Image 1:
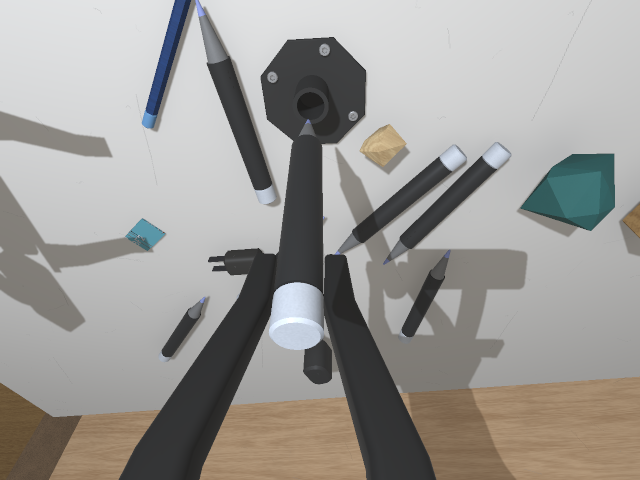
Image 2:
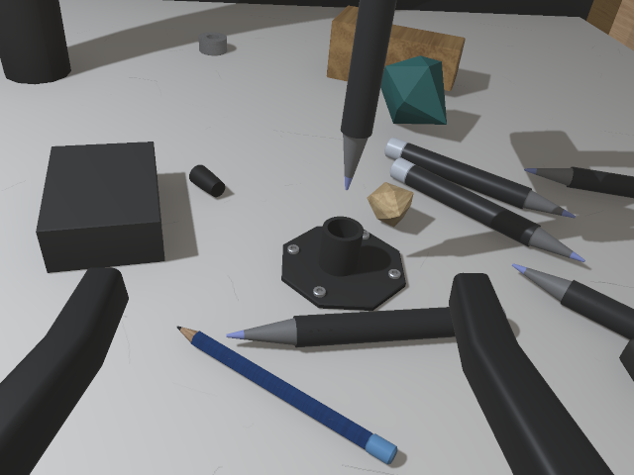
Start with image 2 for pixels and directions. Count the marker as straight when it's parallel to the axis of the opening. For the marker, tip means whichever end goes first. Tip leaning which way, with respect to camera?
Toward the camera.
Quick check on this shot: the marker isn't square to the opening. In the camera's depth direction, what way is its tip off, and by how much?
Toward the camera, 2°
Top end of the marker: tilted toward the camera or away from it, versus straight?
Away
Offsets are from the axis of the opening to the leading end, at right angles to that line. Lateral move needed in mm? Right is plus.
1.0 mm
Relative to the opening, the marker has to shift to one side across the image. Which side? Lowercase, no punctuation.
right
